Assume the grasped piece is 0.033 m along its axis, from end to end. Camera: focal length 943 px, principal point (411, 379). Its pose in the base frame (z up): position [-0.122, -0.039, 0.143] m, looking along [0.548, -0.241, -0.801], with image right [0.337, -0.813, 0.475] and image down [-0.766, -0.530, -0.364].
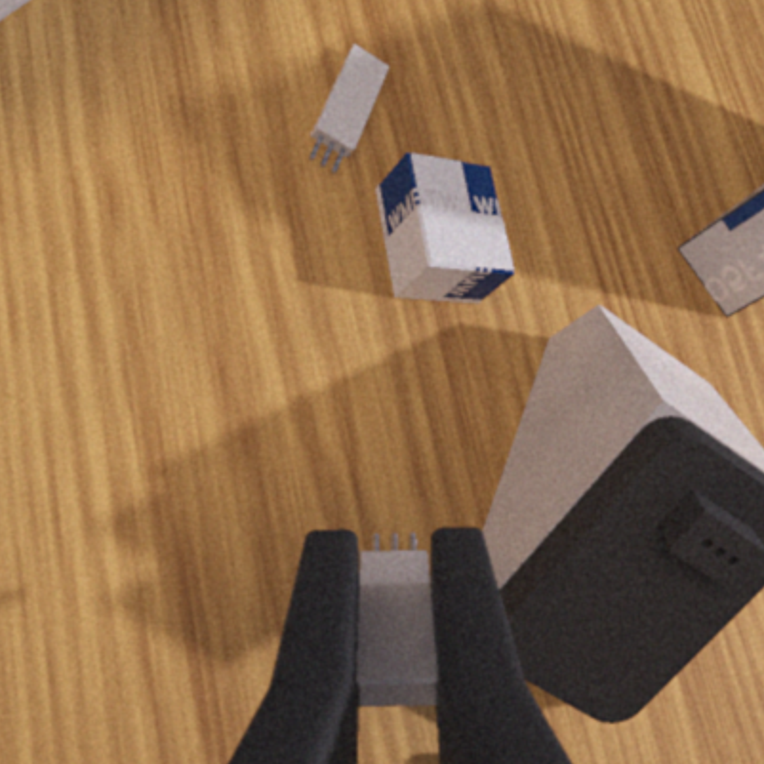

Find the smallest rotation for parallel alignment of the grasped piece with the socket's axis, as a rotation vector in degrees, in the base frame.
[0, -1, 0]
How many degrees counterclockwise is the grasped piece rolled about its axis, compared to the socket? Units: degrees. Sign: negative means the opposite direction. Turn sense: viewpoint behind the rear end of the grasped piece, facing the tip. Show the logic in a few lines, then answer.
Across its tip, its midline runs from (371, 536) to (415, 535)
Matched to the socket, that would run from (375, 525) to (411, 546)
So it's rolled about 36° counterclockwise
Answer: 36
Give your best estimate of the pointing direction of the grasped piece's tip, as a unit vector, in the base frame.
[0.78, -0.01, -0.63]
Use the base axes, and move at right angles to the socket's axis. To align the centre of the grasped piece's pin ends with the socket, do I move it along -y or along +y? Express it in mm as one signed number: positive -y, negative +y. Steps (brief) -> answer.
Move right ≈ 43.2 mm, along [0.50, -0.59, 0.64]
Move to the far side ≈ 19.7 mm, along [-0.36, -0.81, -0.47]
y: 43.2 × -0.59 + 19.7 × -0.81 = -41.4 mm
Answer: 41.4
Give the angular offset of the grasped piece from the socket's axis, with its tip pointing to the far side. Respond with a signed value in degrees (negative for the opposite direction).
1
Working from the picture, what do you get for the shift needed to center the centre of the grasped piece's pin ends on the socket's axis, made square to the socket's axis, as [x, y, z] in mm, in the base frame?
[14.3, -41.3, 18.3]
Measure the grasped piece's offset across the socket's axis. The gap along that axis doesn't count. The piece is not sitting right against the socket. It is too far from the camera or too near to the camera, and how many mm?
Too near to the camera, by 19.7 mm.
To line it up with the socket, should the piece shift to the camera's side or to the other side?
the other side
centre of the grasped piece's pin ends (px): (393, 536)
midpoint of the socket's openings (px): (720, 553)
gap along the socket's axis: 2.5 mm
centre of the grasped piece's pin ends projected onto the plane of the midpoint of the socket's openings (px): (393, 526)
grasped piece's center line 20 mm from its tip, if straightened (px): (394, 625)
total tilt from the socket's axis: 1°
